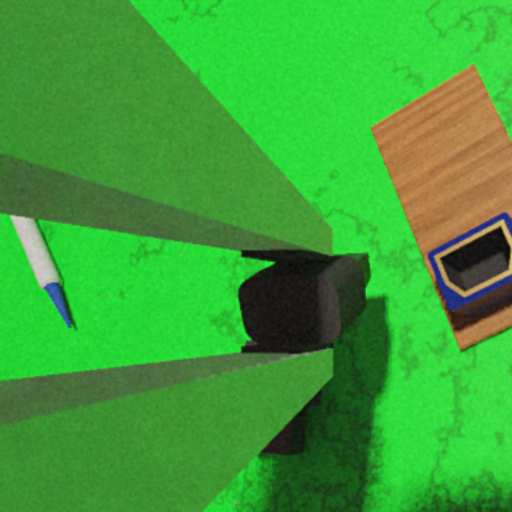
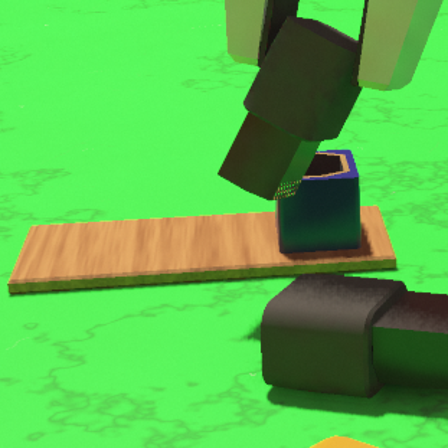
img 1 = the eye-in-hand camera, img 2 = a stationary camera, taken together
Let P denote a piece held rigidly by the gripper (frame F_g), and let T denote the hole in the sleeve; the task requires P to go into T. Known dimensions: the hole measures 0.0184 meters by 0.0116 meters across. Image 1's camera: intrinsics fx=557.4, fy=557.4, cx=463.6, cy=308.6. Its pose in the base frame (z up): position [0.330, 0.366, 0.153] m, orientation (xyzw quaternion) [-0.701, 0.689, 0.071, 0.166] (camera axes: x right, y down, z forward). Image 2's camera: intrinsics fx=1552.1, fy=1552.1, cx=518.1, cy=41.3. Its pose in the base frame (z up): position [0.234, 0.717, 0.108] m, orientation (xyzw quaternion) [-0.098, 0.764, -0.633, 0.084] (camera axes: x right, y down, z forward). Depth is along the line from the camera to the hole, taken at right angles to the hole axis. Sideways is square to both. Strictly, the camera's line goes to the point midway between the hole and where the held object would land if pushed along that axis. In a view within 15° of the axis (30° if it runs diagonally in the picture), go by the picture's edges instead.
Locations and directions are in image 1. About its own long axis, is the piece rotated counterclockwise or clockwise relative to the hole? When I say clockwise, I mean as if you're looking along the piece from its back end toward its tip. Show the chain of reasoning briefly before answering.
Across its tip, its midline runs from (336, 253) to (341, 293)
Matched to the hole, that would run from (327, 256) to (349, 291)
So it's rolled about 25° clockwise
So: Clockwise

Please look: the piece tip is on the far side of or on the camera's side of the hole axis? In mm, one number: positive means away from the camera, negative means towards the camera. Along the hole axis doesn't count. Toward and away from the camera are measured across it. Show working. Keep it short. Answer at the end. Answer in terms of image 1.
Image 1: tip at (338, 274), hole at (478, 261)
Image 2: tip at (258, 185), hole at (315, 164)
Let g be the gap along the axis, d the offset away from image 1's camera, and s the offset downward in image 1
s ≈ 18.9 mm
In image 1 it looks 28.8 mm out along the axis: 0.37 g + 0.91 d - 0.16 s = 28.8
In image 2 it looks -3.7 mm out along the axis: 0.97 g - 0.18 d - 0.19 s = -3.7
Solving: g = 5.9 mm, d = 32.6 mm
So: 32.6

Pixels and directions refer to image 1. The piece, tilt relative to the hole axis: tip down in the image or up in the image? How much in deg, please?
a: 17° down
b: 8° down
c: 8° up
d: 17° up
d

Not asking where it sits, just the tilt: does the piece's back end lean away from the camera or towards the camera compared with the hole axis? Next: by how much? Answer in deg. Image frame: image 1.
Towards, 23°
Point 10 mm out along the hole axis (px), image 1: (465, 252)
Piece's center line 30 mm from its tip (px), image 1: (294, 306)
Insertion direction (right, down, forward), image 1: [0.33, 0.14, 0.93]
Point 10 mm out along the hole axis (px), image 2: (313, 120)
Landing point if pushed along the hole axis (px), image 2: (259, 214)
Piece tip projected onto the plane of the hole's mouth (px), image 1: (350, 278)

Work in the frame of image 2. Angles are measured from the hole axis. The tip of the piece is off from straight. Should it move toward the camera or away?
away

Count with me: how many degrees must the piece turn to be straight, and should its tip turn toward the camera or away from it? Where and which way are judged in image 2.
2 degrees, away from the camera.
